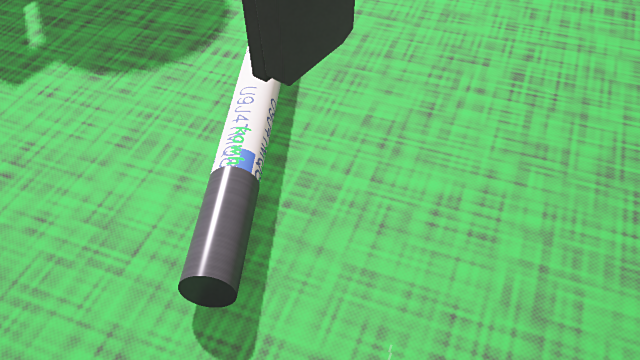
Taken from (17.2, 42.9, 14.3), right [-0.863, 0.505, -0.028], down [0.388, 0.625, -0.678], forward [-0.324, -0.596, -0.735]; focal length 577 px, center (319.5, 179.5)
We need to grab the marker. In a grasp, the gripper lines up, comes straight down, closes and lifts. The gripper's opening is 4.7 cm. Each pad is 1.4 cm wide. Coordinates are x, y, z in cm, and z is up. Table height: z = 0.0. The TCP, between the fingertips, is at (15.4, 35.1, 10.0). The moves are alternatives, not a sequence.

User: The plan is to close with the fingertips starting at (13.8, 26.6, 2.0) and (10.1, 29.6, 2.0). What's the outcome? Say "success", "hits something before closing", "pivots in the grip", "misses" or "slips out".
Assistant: misses

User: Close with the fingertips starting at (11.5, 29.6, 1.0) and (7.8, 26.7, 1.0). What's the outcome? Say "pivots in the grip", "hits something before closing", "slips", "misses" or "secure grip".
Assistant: hits something before closing

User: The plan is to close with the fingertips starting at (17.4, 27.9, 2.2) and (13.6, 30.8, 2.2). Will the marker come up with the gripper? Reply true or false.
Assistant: false

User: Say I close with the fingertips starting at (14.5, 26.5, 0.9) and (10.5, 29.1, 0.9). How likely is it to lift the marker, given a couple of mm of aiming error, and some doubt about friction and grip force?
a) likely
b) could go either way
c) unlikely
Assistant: a
